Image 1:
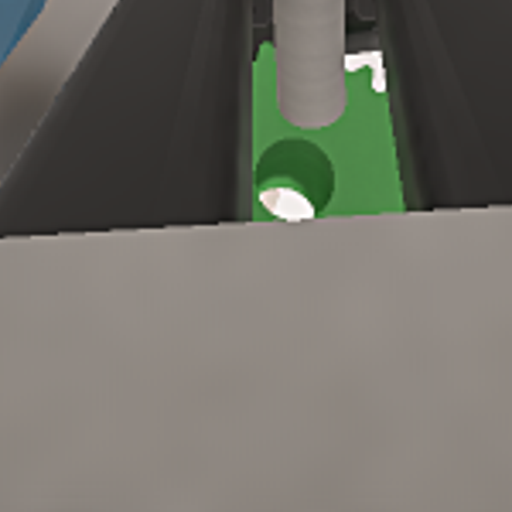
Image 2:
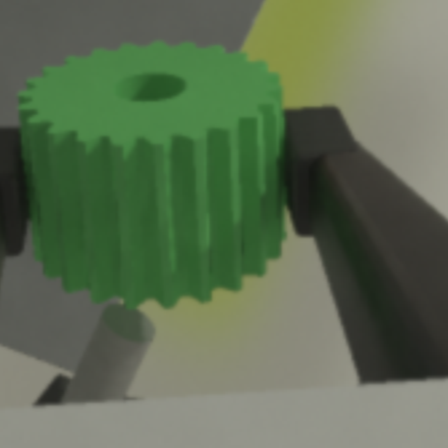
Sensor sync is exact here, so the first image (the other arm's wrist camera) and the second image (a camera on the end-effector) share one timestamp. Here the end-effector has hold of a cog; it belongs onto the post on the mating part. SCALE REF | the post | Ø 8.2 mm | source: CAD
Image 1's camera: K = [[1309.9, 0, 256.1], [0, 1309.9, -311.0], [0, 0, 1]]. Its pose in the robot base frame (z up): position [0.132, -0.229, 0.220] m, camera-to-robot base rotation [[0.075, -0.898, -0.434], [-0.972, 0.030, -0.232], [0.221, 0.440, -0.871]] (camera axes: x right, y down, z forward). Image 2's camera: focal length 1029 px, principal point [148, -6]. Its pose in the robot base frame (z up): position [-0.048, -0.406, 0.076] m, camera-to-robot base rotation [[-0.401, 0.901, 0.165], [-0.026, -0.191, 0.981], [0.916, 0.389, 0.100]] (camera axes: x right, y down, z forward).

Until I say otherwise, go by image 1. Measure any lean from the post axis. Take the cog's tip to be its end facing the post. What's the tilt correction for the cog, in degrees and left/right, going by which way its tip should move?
6° left

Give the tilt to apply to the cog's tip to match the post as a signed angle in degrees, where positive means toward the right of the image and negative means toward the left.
-6°

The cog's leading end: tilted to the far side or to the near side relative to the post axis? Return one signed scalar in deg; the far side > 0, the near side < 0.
-25
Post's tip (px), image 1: [311, 101]
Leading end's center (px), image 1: [294, 178]
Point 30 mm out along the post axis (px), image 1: [316, 267]
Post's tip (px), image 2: [129, 322]
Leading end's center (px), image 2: [159, 235]
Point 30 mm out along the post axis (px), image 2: [211, 147]
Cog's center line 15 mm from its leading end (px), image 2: [153, 138]
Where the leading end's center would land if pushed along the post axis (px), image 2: [123, 311]
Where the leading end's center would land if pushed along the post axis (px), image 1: [291, 99]

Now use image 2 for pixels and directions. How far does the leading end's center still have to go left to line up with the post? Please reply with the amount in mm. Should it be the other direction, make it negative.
-1.4

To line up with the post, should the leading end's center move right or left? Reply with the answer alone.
Right
